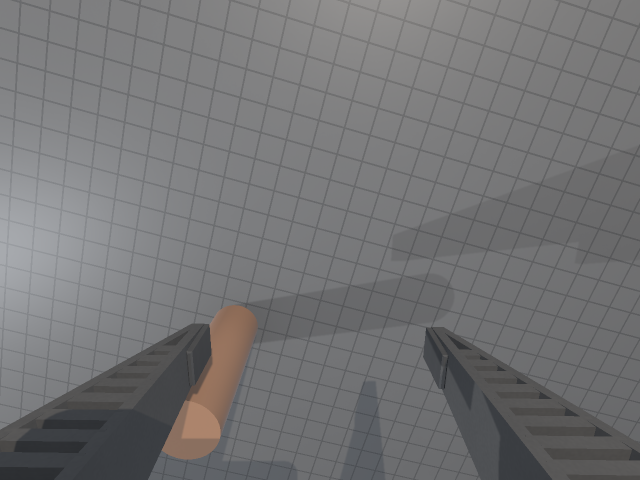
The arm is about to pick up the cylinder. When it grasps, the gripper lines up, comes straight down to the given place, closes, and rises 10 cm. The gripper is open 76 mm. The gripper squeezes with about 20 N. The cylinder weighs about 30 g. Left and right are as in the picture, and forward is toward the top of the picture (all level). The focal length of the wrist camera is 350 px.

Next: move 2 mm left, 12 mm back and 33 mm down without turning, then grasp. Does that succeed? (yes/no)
no
